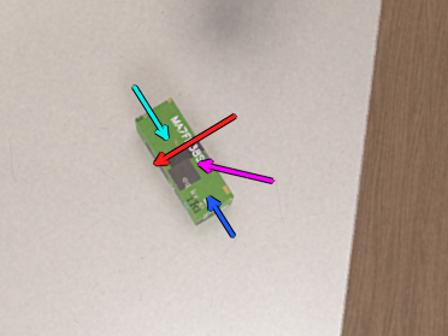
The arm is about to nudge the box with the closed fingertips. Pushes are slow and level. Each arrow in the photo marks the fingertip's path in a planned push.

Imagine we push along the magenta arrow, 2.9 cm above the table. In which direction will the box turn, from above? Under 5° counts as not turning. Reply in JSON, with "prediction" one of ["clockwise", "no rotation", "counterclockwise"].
{"prediction": "clockwise"}
